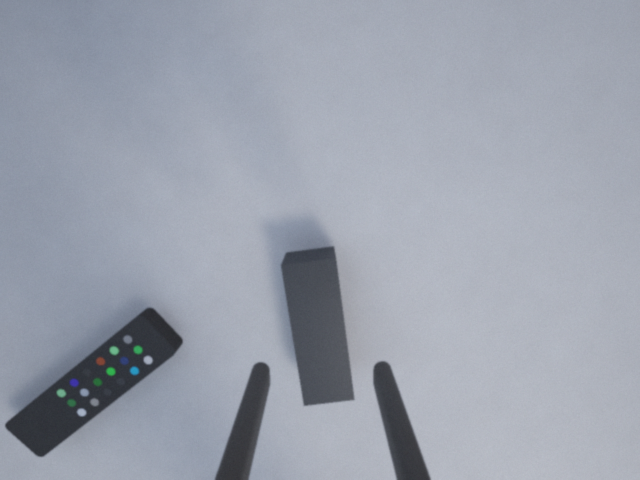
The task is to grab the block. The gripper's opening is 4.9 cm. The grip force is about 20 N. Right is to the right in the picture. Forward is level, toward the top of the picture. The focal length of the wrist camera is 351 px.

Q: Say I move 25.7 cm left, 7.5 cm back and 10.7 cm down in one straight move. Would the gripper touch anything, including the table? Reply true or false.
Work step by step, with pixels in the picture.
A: Path of the gripper's tip: (321, 374) to (7, 382)
Height above the table: 13.4 cm to 2.8 cm
Nothing is in the way.
Answer: false

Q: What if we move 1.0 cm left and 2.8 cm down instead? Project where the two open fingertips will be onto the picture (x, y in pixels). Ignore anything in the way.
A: (260, 345) and (348, 345)

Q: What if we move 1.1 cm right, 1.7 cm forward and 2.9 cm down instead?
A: (297, 316) and (386, 316)

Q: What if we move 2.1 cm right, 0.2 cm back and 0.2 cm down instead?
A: (313, 376) and (414, 376)

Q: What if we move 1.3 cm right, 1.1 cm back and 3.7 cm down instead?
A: (301, 354) and (384, 354)

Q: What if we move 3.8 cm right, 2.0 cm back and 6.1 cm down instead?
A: (340, 349) and (414, 348)

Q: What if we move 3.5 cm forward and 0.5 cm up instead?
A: (266, 309) and (376, 308)

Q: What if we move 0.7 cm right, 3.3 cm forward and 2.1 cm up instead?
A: (277, 332) and (399, 331)
